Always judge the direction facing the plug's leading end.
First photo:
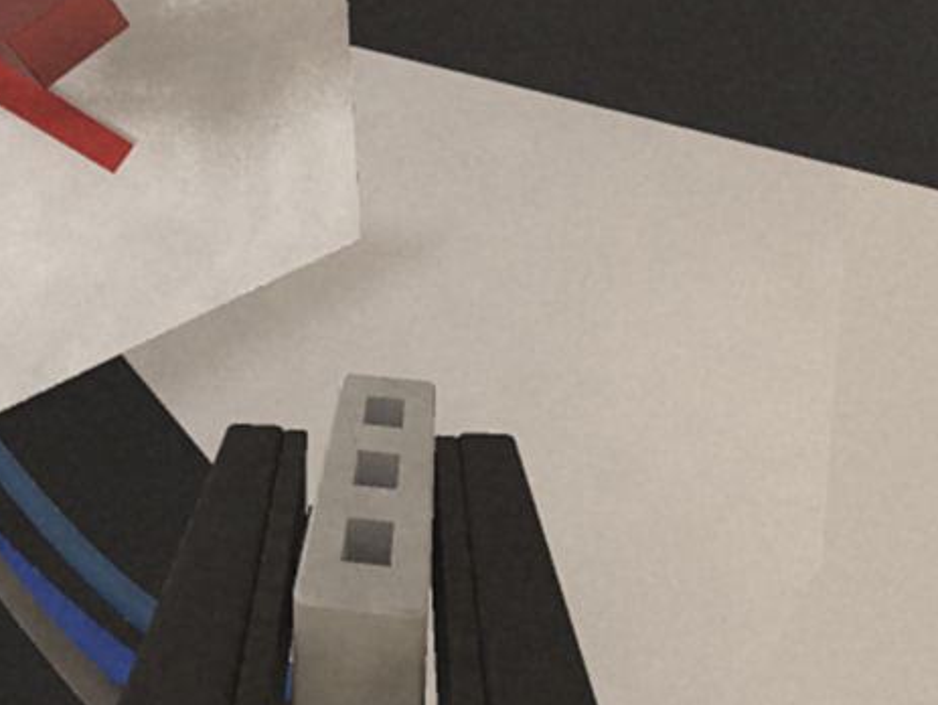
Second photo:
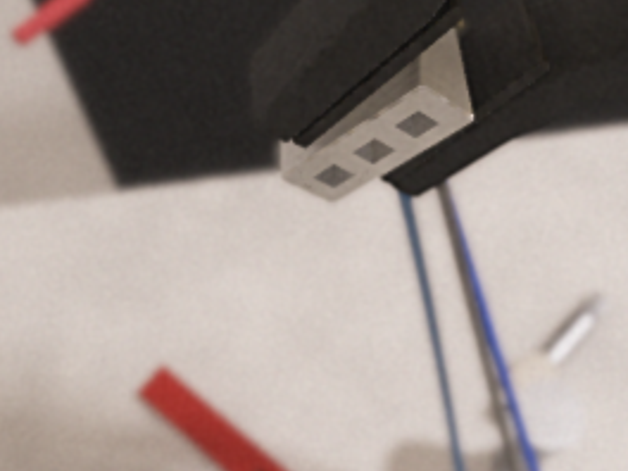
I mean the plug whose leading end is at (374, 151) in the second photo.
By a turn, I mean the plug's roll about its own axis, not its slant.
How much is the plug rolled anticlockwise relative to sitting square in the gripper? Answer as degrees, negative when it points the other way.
-5
